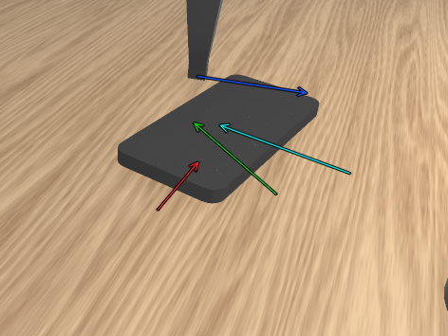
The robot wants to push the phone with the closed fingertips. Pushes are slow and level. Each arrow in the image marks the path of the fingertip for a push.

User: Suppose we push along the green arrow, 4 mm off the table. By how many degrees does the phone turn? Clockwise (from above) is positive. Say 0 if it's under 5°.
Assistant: 33
